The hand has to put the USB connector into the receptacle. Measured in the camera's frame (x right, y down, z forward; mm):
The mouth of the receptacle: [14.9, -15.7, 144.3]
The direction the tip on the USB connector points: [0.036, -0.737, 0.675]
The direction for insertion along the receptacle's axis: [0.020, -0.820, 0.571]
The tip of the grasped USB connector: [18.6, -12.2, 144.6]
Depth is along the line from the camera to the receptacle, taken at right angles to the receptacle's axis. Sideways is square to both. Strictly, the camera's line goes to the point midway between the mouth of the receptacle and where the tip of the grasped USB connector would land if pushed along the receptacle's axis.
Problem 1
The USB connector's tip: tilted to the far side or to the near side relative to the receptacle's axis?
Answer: far side

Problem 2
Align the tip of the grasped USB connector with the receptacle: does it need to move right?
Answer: no

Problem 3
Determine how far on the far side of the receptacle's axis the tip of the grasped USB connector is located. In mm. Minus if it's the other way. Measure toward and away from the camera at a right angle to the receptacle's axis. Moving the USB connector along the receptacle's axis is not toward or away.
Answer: +3
